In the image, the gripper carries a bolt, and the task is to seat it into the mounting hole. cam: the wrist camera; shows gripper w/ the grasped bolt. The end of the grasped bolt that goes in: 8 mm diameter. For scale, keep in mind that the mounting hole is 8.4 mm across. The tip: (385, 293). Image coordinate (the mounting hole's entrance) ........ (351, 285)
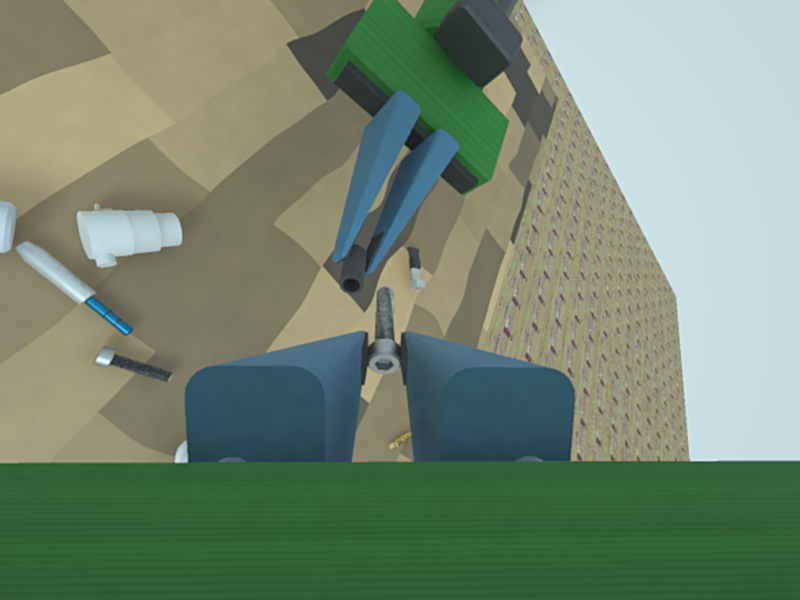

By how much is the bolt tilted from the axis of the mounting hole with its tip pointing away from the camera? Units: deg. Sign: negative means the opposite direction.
0

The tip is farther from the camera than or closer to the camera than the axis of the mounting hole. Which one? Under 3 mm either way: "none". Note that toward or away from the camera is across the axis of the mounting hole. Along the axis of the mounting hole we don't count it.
Closer

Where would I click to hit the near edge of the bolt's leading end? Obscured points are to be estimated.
(386, 286)

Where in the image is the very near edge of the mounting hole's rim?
(351, 278)

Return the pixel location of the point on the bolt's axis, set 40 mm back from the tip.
(384, 361)

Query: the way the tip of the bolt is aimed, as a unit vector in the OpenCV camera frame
[-0.02, -0.64, 0.77]

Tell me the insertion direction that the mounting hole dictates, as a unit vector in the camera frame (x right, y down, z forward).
[-0.02, -0.64, 0.77]

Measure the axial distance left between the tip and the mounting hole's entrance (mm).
11.1 mm

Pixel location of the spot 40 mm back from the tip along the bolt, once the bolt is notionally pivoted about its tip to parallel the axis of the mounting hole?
(384, 361)
